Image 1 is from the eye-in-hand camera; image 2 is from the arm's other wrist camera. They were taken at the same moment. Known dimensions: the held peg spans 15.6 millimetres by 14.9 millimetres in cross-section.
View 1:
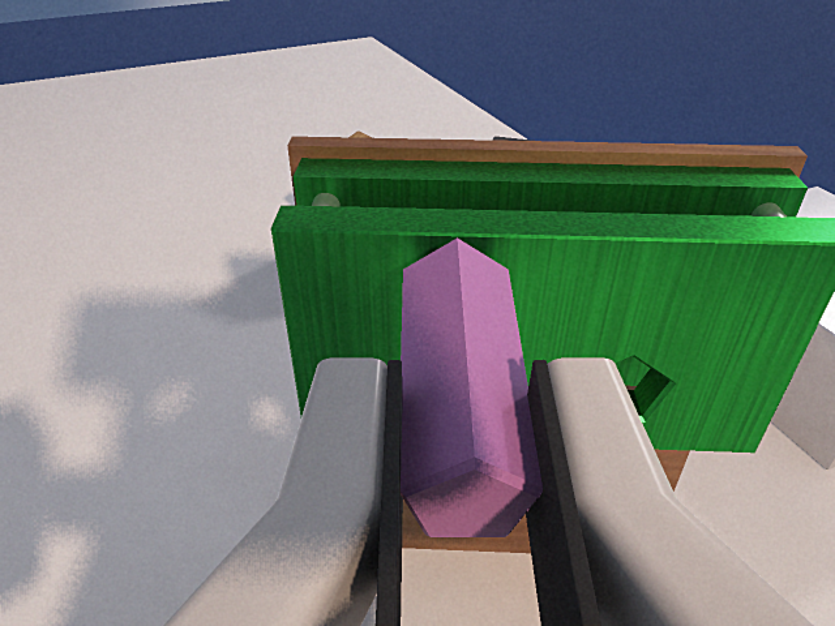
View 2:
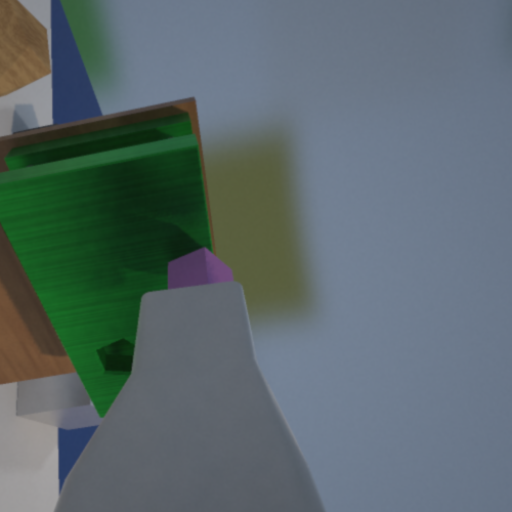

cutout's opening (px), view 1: (623, 393)
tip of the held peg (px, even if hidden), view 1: (454, 279)
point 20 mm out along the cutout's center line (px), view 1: (649, 482)
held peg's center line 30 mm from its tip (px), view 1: (465, 439)
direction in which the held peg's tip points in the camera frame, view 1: [0.00, -0.67, 0.75]
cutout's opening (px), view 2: (121, 359)
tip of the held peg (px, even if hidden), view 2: (198, 272)
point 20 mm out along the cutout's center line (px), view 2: (118, 414)
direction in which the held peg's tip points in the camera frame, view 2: [0.00, -0.67, 0.75]
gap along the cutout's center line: 5.5 mm
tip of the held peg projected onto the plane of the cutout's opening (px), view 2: (196, 259)
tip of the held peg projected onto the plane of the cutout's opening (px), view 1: (454, 259)
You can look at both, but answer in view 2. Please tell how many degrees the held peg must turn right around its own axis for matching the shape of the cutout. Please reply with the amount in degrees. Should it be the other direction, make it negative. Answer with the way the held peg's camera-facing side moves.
0
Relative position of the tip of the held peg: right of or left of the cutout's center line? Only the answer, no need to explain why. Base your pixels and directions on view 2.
right
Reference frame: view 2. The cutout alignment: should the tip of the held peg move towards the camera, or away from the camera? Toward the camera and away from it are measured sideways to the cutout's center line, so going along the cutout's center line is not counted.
away
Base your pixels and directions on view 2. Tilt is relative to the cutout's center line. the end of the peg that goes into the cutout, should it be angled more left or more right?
left
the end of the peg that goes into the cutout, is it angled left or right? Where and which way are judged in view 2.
right
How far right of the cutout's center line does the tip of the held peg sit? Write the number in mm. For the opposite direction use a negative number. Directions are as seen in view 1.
-24.0
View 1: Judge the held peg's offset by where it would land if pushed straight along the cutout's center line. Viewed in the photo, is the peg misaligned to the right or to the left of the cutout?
Left
